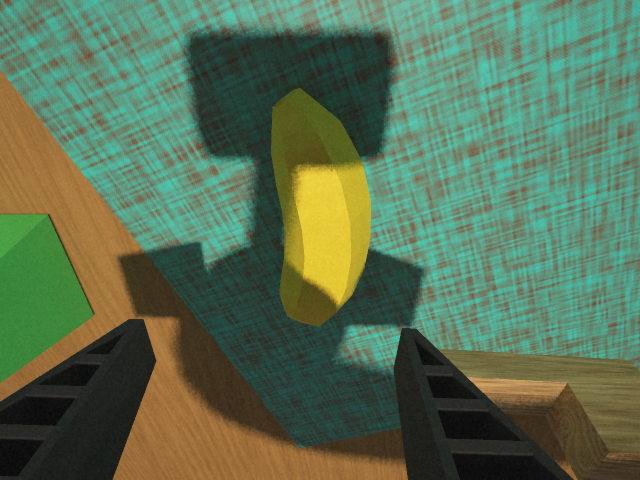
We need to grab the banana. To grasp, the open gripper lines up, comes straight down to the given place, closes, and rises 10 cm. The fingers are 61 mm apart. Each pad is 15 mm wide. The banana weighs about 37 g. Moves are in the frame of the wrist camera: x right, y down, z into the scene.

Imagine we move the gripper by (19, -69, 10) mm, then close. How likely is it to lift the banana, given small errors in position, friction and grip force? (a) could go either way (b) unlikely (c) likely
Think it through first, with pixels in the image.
Open fingertips: (238, 77) and (460, 85)
Their height above the table: 13 mm
Way in: clear.
Between the pads: nothing. They close 1 mm to the side of it.
Answer: b

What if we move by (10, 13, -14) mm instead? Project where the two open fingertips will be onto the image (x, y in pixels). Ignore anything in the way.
(168, 422) and (457, 431)

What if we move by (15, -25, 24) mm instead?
(232, 238) and (430, 244)

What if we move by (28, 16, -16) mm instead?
(252, 438) and (548, 448)

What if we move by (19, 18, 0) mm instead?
(225, 414) and (472, 422)

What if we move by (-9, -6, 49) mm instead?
(184, 289) and (346, 295)

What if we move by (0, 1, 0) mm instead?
(150, 346) and (397, 354)
